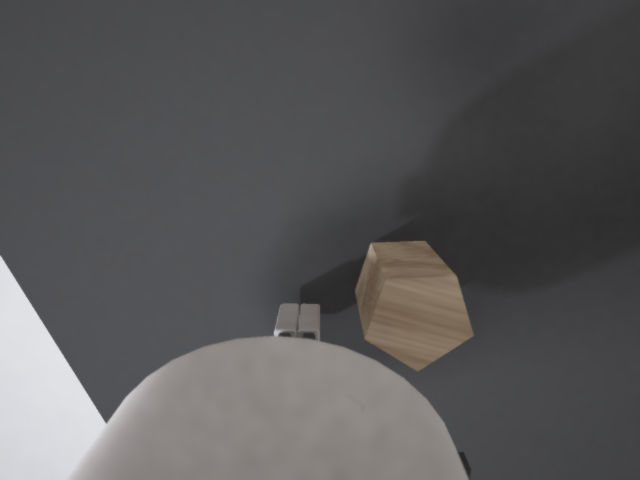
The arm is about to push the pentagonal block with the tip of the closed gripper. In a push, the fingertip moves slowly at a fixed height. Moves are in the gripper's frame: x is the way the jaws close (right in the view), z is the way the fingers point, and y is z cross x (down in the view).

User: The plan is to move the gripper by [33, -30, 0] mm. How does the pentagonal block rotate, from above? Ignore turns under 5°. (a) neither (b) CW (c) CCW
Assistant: b
